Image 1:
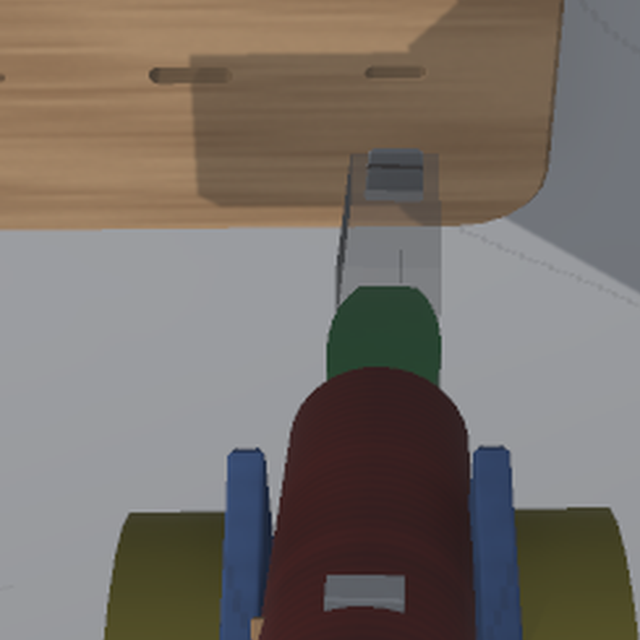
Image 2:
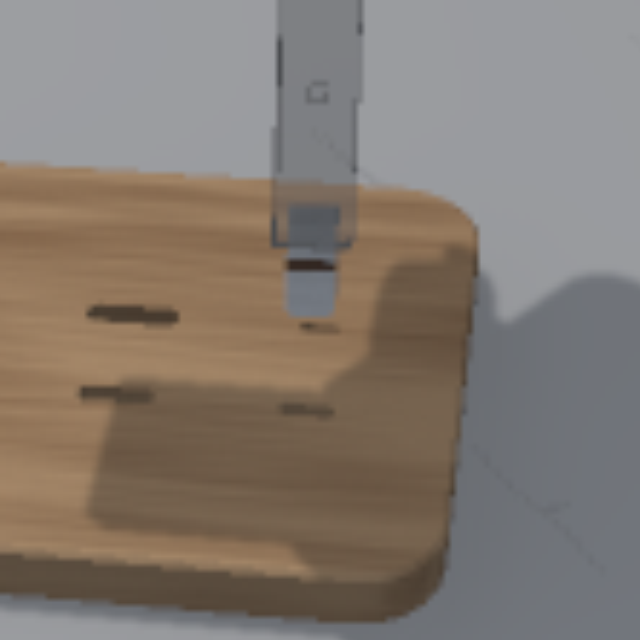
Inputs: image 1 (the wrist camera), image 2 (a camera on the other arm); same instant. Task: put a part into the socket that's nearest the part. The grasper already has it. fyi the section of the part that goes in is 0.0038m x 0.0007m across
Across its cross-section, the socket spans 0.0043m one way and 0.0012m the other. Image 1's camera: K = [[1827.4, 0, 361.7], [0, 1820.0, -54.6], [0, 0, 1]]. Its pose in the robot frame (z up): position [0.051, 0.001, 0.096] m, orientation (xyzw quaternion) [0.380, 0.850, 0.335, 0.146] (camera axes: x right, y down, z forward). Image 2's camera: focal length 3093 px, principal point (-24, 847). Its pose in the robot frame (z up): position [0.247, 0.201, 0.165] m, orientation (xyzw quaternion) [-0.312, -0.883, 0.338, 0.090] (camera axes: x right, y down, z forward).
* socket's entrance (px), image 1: (396, 73)
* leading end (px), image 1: (396, 152)
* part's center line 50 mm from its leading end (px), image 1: (372, 555)
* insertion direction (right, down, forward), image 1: [-0.01, -0.68, 0.73]
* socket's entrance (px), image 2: (307, 409)
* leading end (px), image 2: (309, 315)
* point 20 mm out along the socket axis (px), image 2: (315, 199)
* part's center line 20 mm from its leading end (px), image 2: (319, 42)
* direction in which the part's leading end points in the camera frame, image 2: [0.00, 0.94, 0.34]
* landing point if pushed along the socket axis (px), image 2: (306, 400)
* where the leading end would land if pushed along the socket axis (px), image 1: (394, 63)
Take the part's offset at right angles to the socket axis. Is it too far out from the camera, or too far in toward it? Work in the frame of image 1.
Too far in toward the camera, 1 mm.
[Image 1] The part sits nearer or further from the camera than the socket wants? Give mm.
Nearer, 1 mm.
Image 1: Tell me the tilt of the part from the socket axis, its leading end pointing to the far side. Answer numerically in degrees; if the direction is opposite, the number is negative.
29.5
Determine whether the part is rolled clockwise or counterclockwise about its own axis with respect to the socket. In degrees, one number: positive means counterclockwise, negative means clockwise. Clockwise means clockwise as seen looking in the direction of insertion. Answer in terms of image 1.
0.0
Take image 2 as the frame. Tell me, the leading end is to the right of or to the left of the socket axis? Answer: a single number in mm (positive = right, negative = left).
0
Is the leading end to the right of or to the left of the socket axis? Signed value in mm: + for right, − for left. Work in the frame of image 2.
0
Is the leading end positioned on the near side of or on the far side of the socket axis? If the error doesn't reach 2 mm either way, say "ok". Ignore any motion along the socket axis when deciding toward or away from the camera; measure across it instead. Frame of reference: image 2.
ok
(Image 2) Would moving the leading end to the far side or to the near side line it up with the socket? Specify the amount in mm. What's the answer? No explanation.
near side, 1 mm
